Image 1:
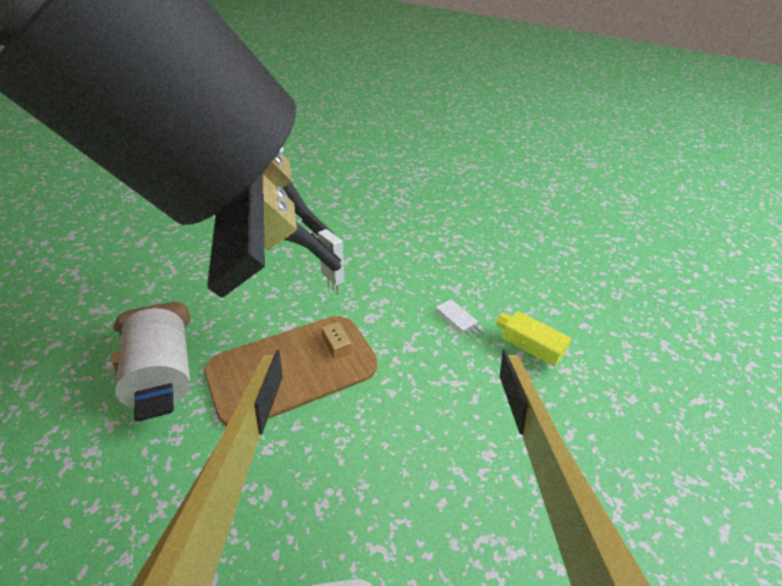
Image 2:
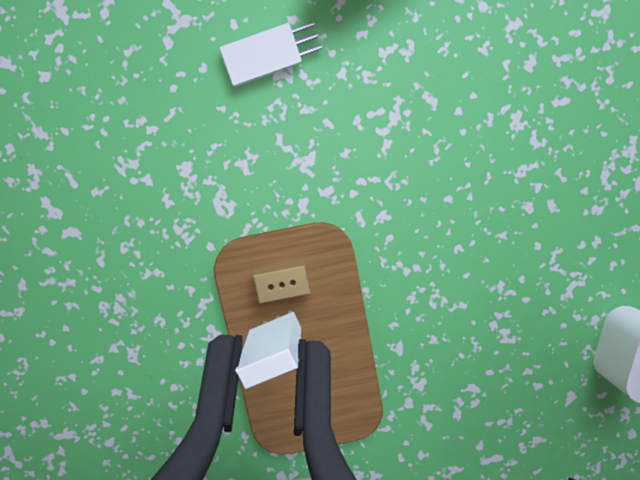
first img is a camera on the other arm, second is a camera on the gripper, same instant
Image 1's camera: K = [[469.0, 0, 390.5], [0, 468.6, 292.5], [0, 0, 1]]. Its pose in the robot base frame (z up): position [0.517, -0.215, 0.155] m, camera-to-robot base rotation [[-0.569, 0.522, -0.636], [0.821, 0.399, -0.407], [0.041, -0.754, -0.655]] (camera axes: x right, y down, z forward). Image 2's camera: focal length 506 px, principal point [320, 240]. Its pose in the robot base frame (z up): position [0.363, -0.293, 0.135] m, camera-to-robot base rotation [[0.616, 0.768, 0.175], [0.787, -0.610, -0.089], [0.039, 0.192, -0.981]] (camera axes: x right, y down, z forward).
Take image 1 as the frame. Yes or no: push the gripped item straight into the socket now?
No. Roll the gripped item 13 deg clockwise, as seen from its tail end. Then slide it straight in.

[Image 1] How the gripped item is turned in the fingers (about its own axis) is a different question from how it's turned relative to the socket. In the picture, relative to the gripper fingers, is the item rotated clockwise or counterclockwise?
It's rotated counterclockwise.

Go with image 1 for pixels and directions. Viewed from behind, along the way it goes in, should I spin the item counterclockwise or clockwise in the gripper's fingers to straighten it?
clockwise
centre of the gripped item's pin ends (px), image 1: [333, 290]
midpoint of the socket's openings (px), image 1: [336, 334]
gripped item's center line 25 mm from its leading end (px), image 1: [330, 244]
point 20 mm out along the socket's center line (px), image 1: [334, 305]
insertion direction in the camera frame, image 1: [-0.04, 0.75, 0.66]
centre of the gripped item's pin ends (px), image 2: [277, 318]
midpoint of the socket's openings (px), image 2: [281, 285]
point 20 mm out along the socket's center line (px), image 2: [279, 305]
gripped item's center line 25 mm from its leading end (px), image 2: [268, 360]
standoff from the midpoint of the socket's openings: 29.6 mm
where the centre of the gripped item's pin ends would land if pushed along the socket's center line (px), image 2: [282, 285]
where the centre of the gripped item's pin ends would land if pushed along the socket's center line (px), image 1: [335, 334]
